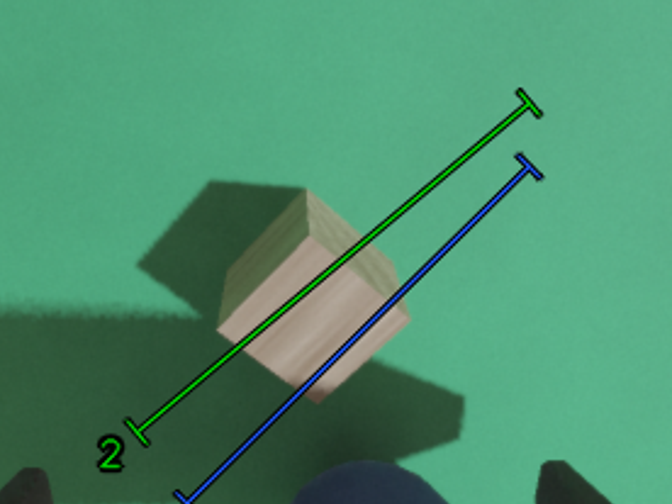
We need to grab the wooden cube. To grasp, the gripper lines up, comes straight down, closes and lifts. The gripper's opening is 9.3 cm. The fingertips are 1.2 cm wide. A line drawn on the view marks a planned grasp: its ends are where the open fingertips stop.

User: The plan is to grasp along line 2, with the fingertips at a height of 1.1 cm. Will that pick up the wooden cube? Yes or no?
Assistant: Yes
